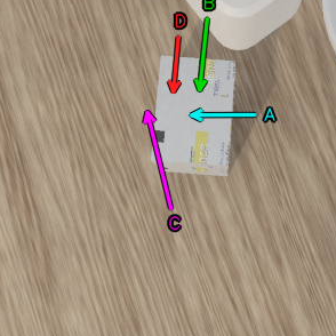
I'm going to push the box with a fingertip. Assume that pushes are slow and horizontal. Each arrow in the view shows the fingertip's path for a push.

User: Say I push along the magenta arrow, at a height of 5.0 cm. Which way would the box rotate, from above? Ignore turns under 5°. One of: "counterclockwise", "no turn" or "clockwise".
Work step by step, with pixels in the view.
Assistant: The push goes from (170, 208) to (147, 112).
In the view, it goes mostly up.
The center of mass is at (196, 119). Projected to the push's height, it's at (194, 112).
The push's line passes left of the center of mass.
Pushing up, left of the center of mass, turns it clockwise.
Answer: clockwise
